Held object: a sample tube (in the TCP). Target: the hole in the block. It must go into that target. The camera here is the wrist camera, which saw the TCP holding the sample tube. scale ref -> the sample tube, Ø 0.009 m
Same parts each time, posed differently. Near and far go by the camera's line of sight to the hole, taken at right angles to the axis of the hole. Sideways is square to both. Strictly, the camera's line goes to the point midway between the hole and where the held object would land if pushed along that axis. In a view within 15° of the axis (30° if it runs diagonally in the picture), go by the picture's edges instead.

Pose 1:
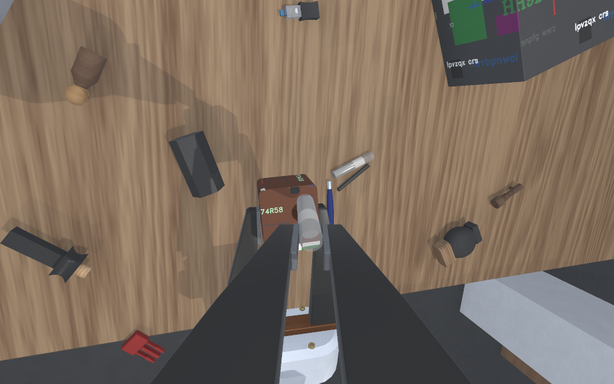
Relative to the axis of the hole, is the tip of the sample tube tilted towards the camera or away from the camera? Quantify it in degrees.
4° away
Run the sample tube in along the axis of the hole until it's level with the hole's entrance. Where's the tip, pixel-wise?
(301, 195)
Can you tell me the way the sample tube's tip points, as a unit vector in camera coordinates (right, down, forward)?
[-0.06, -0.27, 0.96]

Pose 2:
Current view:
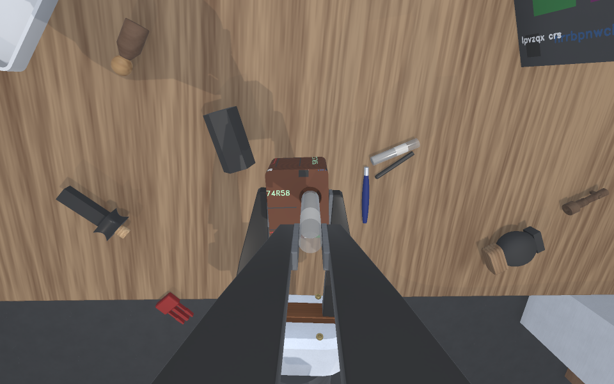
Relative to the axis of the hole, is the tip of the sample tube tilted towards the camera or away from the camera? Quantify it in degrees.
0°
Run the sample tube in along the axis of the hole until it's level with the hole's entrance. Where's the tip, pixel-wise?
(310, 197)
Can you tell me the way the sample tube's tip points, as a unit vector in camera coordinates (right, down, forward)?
[0.01, -0.33, 0.94]

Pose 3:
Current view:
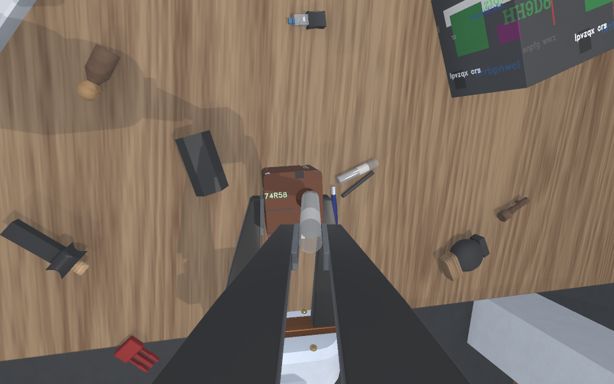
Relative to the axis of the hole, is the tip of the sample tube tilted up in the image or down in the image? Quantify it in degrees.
8° up
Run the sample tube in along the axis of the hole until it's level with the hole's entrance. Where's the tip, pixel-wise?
(306, 193)
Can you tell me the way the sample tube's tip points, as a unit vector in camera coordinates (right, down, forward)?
[0.01, -0.33, 0.94]

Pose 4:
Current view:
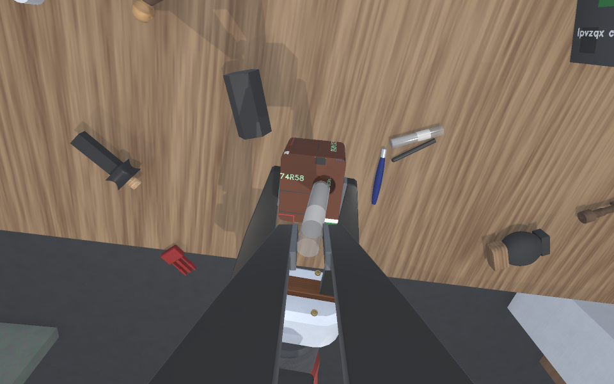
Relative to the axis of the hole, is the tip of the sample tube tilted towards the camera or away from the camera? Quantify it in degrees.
3° towards
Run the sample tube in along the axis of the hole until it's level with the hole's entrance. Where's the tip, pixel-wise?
(321, 187)
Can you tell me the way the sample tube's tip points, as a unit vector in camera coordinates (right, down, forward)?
[0.15, -0.48, 0.86]

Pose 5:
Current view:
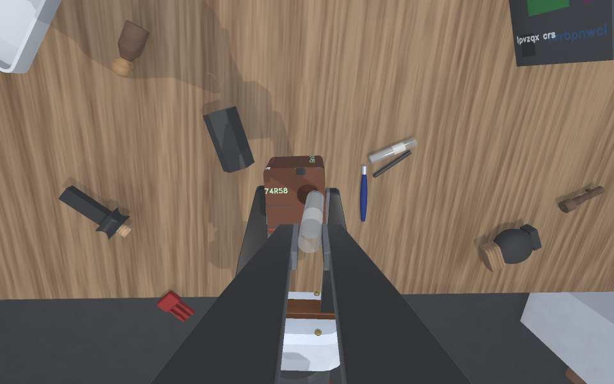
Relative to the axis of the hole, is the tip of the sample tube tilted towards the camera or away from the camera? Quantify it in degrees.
0°
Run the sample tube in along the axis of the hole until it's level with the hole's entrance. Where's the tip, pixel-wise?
(315, 194)
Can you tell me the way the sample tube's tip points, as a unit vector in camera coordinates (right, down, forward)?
[0.07, -0.33, 0.94]

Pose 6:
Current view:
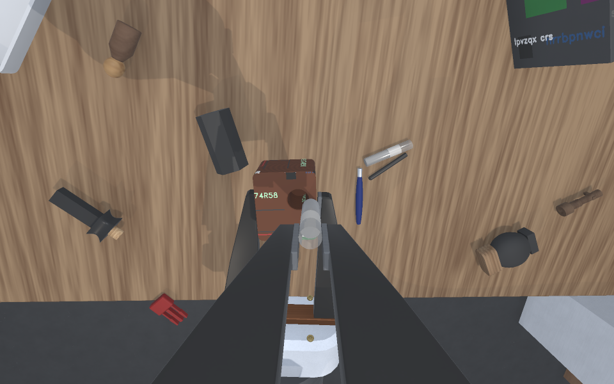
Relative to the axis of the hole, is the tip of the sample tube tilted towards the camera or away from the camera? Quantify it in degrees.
8° away
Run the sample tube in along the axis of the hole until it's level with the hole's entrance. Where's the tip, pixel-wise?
(310, 206)
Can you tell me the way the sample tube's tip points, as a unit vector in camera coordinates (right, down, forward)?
[0.02, -0.20, 0.98]

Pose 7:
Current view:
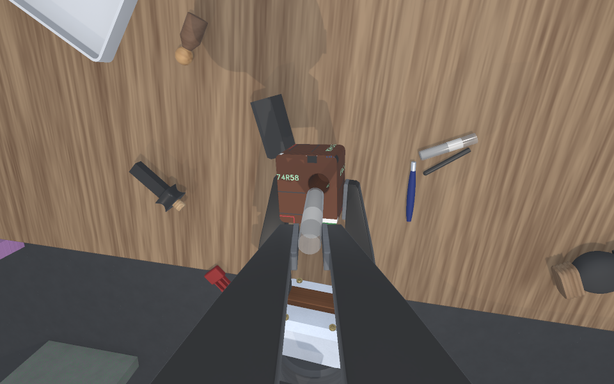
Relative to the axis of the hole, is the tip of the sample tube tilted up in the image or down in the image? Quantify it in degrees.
2° up
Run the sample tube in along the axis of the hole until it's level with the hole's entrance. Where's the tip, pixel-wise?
(316, 193)
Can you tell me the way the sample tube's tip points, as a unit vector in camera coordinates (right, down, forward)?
[0.07, -0.38, 0.92]
